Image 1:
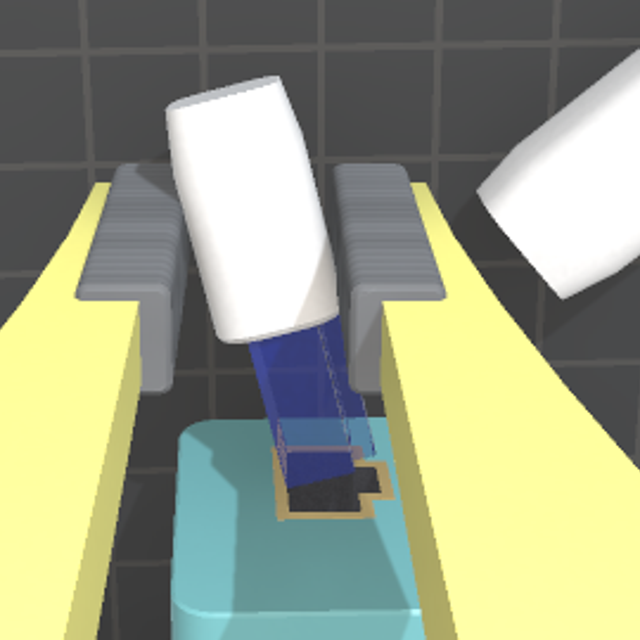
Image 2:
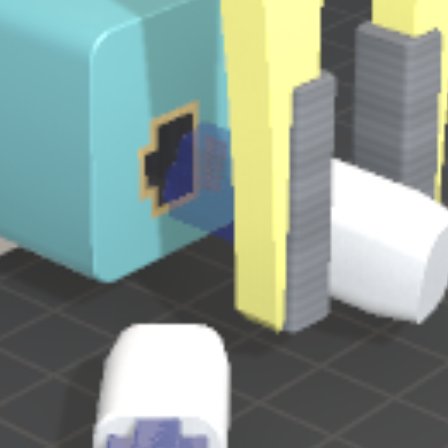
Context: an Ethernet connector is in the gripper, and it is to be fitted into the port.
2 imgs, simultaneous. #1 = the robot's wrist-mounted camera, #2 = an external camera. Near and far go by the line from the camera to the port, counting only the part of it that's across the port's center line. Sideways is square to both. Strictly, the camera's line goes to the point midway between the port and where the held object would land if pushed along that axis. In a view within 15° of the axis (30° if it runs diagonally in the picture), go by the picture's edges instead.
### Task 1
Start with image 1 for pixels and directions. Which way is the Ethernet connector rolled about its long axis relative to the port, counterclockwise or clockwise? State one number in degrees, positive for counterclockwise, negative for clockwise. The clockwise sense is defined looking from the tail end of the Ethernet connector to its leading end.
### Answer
-2
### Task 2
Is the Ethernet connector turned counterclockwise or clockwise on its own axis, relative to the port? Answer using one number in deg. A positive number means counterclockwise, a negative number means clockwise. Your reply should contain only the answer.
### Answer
-2
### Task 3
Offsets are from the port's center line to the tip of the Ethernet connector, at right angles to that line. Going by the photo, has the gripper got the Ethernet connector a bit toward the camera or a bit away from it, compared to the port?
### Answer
A bit away from the camera, 0.7 mm.
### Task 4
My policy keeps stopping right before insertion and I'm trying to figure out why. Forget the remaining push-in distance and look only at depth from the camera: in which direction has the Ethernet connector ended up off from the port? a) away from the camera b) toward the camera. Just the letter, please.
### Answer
a
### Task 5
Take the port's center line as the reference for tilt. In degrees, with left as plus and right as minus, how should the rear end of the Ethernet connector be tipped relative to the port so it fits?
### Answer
-15°
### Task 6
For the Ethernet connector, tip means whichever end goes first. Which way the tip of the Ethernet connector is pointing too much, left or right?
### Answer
It points too much to the right.
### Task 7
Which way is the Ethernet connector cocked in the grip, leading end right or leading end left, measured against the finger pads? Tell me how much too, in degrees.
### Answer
14 degrees right
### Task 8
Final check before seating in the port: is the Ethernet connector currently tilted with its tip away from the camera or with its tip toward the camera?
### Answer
It is tilted with its tip 9° toward the camera.
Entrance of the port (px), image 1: (321, 480)
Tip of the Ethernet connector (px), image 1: (320, 460)
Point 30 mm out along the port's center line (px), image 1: (325, 188)
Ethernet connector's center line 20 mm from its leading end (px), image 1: (269, 266)
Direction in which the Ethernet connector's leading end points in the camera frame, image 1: [0.25, 0.96, 0.16]
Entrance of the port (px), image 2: (174, 159)
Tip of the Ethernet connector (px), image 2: (185, 167)
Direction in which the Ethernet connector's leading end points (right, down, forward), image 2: [-0.88, -0.29, 0.38]
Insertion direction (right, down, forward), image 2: [-0.75, -0.19, 0.63]
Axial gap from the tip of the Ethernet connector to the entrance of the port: 0.0018 m
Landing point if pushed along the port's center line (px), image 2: (175, 164)
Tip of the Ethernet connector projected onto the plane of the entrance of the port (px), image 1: (319, 477)
